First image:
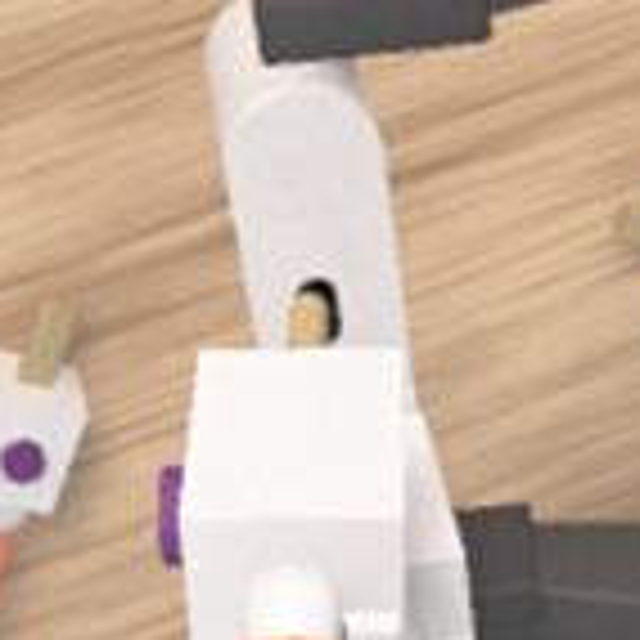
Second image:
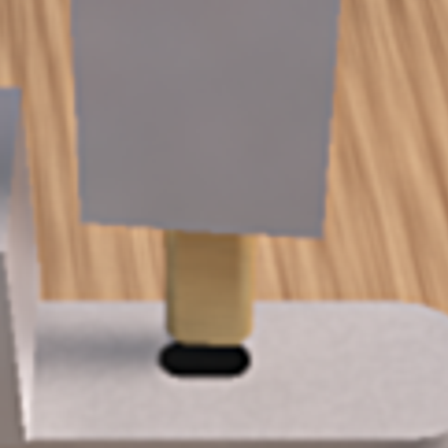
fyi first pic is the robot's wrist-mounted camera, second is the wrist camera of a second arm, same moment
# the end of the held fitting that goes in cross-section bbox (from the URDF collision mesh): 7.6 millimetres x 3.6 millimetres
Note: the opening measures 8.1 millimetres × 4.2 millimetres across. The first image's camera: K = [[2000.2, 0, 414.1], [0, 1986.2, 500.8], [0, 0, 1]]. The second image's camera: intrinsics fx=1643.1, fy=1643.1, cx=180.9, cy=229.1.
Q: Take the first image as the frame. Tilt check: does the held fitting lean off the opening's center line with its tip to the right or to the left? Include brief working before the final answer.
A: Tip at [308, 325]
30 mm back along its center line: [299, 519]
If it were straight, that would be at [352, 512]
The difference has a component of 52.7 px to the left
At about 11.71 px/mm, that's 52.7 / 11.71 = 4.5 mm
Its rear end leans asin(4.5 / 30) = 9° that way, so its tip points to the right
=> Right
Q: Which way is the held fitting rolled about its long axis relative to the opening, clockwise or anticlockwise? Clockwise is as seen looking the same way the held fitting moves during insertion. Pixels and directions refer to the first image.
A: Clockwise
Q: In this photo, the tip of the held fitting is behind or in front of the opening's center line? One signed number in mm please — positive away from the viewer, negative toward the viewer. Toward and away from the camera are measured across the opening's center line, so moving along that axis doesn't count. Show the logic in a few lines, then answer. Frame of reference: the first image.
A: The first image: tip at [308, 325], opening at [319, 312]
The second image: tip at [208, 329], opening at [204, 359]
Let g be the gap along the axis, d the offset away from the first image's camera, and s the offset to the right in the first image
s ≈ -1.3 mm
In the first image it looks 1.0 mm out along the axis: 0.55 g + 0.84 d + 0.01 s = 1.0
In the second image it looks 2.5 mm out along the axis: 0.62 g - 0.06 d - 0.78 s = 2.5
Solving: g = 2.4 mm, d = -0.3 mm
=> -0.3
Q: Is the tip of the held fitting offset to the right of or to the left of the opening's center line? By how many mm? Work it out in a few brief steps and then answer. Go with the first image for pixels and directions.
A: Tip at [308, 325], opening at [319, 312]
Gap along the axis ≈ 2.4 mm
Pushed straight in, it lands at [305, 311]
Its miss has a component of 13.3 px to the left
Scale that way ≈ 10.19 px/mm
Offset = 13.3 / 10.19 = 1.3 mm
=> 1.3 mm left
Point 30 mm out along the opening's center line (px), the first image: [363, 496]
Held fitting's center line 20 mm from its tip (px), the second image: [211, 136]
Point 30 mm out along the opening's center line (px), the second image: [209, 99]
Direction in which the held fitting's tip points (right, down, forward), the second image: [0.00, 0.78, 0.62]
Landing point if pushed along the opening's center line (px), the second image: [208, 347]
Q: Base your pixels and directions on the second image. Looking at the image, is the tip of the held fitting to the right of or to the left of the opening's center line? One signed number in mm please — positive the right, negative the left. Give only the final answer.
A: 0.3
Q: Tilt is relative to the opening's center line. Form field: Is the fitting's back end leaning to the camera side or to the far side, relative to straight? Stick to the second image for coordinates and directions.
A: The back end leans 9° to the far side.
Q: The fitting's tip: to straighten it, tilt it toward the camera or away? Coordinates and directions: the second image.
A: Away, by 9°.
